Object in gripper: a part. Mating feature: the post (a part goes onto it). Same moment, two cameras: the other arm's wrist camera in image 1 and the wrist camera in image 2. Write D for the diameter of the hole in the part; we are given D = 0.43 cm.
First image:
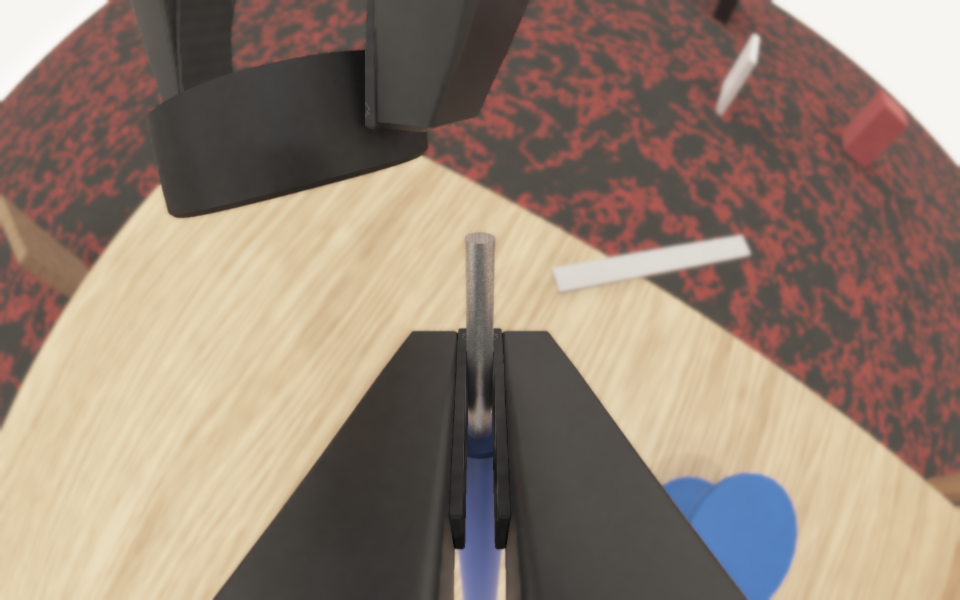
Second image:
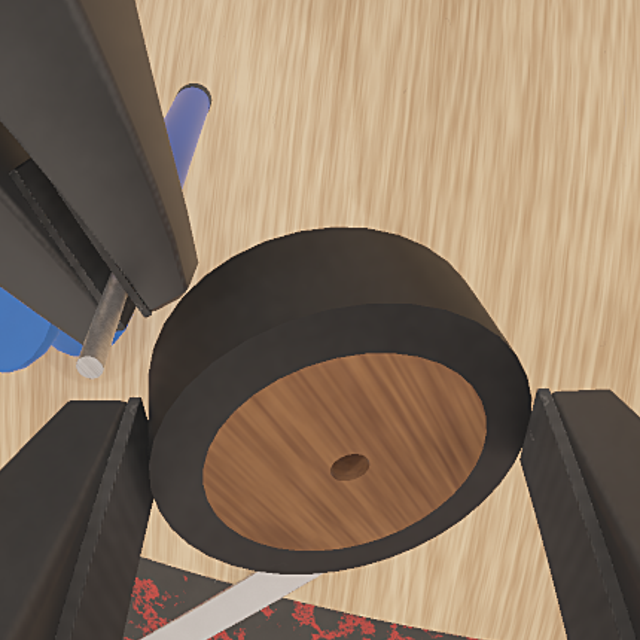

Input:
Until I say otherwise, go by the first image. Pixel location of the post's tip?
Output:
(480, 237)
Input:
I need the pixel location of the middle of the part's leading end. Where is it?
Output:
(297, 176)
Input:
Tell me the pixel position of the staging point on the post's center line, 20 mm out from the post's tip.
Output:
(480, 73)
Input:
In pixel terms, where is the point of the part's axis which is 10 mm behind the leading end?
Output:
(286, 115)
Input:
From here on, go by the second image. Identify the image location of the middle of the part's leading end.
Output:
(321, 377)
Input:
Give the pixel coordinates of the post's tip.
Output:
(89, 367)
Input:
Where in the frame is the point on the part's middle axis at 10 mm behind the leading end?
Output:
(339, 434)
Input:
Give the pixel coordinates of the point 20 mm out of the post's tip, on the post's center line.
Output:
(55, 479)
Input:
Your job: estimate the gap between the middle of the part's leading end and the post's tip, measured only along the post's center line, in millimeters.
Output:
5.8
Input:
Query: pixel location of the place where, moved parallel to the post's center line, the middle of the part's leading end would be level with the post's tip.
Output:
(318, 348)
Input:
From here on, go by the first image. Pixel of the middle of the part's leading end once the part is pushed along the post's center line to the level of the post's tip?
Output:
(302, 211)
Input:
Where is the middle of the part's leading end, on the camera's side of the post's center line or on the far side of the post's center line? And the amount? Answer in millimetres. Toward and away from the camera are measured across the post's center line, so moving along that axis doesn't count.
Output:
19.3 mm to the far side
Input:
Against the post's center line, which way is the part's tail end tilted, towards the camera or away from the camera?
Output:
Away
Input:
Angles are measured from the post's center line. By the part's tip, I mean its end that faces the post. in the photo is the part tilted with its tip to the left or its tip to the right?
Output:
right
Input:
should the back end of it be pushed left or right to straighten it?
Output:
right
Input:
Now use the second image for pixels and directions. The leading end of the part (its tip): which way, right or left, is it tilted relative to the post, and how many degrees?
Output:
Left, 8°
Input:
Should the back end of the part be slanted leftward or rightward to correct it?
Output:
It should be slanted leftward.
